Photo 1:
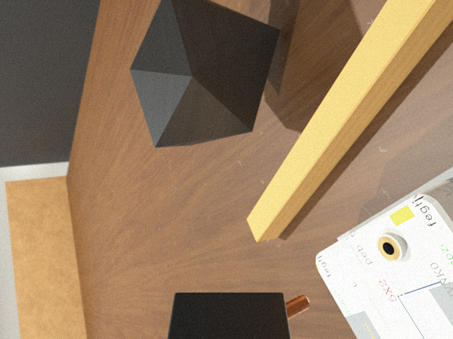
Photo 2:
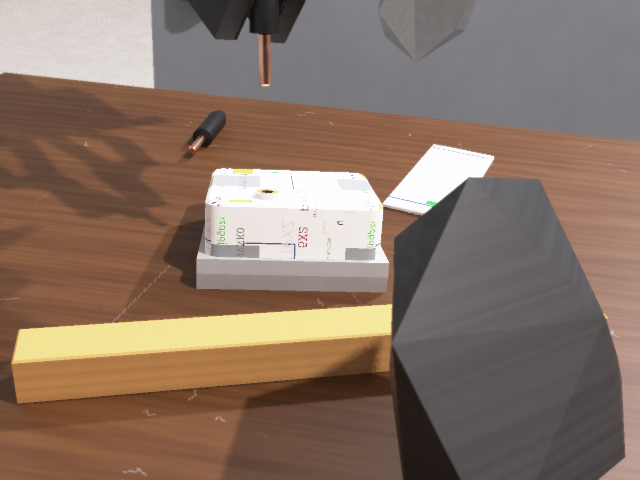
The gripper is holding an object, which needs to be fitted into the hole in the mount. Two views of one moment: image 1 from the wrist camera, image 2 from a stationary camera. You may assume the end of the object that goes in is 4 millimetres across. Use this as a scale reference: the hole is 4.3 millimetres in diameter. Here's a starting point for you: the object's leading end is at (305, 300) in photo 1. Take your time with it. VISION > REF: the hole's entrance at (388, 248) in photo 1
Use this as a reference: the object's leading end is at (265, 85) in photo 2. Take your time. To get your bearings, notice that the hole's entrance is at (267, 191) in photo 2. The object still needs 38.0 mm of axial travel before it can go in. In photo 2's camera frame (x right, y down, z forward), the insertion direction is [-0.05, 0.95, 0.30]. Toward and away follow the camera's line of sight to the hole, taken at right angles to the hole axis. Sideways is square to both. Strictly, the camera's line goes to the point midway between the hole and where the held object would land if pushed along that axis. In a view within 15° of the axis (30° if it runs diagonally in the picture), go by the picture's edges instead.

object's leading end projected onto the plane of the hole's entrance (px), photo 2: (262, 191)

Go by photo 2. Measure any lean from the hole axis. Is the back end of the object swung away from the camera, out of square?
No
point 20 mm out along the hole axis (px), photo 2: (269, 137)

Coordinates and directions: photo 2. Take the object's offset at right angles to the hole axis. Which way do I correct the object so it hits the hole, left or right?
right

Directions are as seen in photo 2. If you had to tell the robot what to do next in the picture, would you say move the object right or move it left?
I'd say move it right.
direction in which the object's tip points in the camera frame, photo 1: [0.82, -0.20, 0.53]

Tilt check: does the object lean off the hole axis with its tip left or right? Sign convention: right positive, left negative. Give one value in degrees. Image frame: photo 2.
3

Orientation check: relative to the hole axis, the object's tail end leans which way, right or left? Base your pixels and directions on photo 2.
left

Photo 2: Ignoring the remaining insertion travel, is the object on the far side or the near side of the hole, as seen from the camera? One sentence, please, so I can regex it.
It is on the far side.
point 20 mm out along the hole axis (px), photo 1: (345, 273)
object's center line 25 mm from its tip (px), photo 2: (264, 11)
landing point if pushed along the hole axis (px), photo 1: (394, 248)
